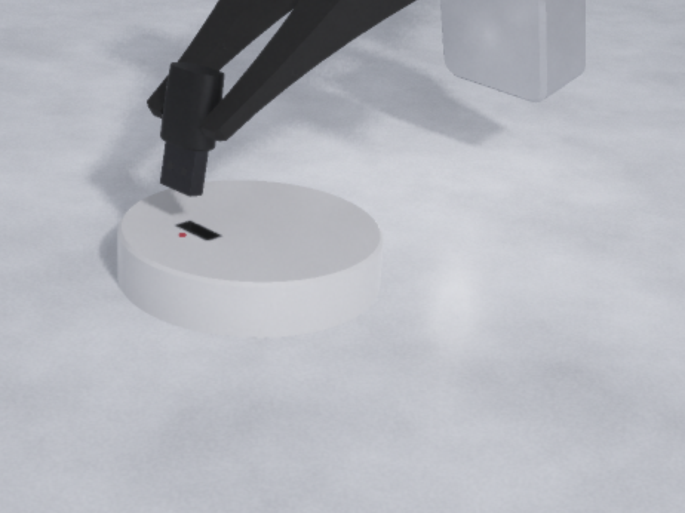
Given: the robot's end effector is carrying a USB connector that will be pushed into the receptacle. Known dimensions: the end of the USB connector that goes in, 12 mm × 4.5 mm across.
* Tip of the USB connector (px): (180, 189)
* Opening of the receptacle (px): (198, 230)
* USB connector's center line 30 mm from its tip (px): (196, 73)
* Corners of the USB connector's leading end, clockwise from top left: (159, 183), (172, 182), (203, 195), (189, 197)
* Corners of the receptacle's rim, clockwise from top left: (175, 225), (190, 220), (221, 236), (207, 240)
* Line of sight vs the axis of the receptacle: 67 deg
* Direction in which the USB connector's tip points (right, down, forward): [-0.15, 0.96, 0.25]
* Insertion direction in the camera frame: [-0.05, 0.93, 0.35]
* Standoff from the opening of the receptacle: 10.2 mm
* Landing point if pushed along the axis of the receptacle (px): (180, 226)
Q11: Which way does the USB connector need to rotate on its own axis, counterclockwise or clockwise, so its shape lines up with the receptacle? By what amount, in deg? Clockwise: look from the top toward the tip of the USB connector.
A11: 0 deg
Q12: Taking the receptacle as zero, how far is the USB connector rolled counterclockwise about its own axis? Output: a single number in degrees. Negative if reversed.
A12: 0
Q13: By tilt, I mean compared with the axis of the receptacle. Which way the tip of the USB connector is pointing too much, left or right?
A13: It points too much to the left.
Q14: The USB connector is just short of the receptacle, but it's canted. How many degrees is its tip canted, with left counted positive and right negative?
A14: +6°
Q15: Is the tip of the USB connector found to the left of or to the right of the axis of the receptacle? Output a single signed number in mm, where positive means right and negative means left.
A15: -4.7
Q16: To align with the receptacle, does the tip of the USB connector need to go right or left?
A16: Right
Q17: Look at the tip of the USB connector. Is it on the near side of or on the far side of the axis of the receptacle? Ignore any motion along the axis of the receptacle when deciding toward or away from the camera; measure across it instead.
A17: Far side
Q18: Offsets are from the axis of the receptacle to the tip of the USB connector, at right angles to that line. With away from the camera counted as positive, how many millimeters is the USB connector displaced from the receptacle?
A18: 2.2 mm
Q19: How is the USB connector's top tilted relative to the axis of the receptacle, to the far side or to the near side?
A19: Far side
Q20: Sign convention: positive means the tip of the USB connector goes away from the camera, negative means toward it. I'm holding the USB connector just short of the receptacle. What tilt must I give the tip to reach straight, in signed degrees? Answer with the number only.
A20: 6
